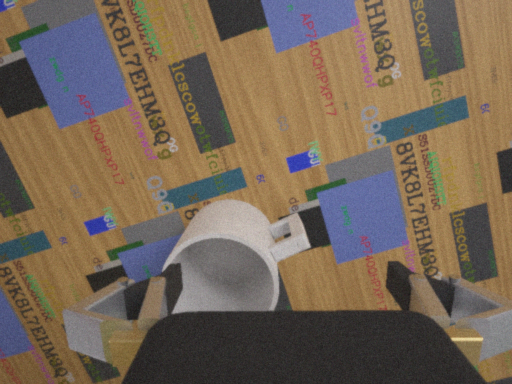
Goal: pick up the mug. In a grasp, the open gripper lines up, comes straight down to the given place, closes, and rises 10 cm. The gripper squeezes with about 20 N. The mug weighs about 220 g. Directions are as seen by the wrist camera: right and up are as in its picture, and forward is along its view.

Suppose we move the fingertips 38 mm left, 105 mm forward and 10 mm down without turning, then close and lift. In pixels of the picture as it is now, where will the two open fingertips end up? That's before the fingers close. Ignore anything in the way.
(164, 255) and (289, 254)

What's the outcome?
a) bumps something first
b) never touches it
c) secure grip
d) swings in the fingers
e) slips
c

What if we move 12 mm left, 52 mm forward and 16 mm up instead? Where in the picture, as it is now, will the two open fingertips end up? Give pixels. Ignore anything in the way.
(181, 231) and (337, 229)

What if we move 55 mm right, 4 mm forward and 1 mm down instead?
(288, 275) and (490, 273)

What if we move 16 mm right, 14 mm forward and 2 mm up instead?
(217, 265) and (406, 263)

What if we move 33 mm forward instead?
(194, 262) and (364, 260)
